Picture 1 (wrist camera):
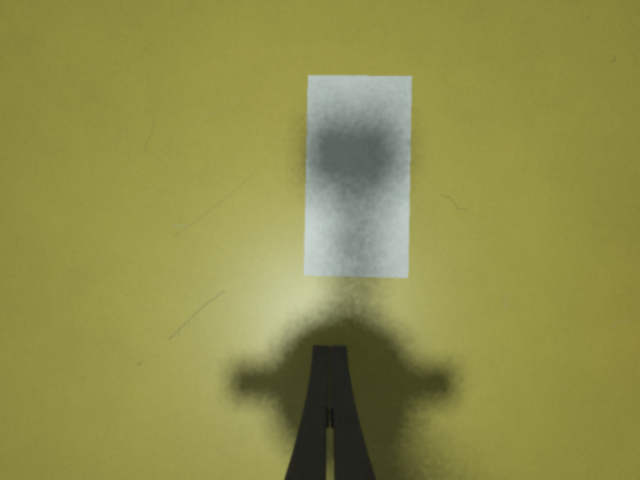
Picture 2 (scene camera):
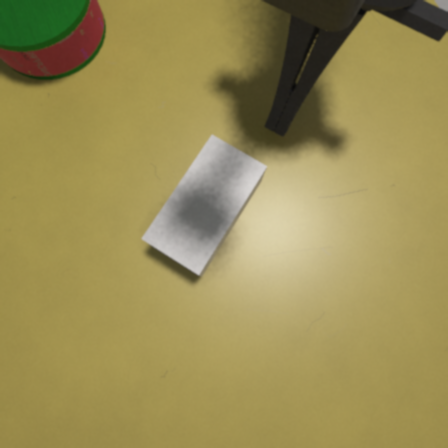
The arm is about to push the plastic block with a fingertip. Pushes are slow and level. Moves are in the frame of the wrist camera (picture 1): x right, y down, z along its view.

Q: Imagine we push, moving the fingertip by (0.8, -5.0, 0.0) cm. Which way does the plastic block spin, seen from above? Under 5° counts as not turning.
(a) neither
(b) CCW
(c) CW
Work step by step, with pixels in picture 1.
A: The push goes from (329, 354) to (346, 246).
In picture 1, it goes mostly up.
The center of mass is at (354, 182). Projected to the push's height, it's at (353, 186).
The push's line passes through the center of mass.
Pushing up, through the center of mass, slides it with almost no turn.
Answer: a

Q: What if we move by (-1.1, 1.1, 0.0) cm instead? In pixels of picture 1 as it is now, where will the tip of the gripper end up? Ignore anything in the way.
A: (304, 378)

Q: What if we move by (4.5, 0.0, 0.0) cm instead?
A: (426, 354)
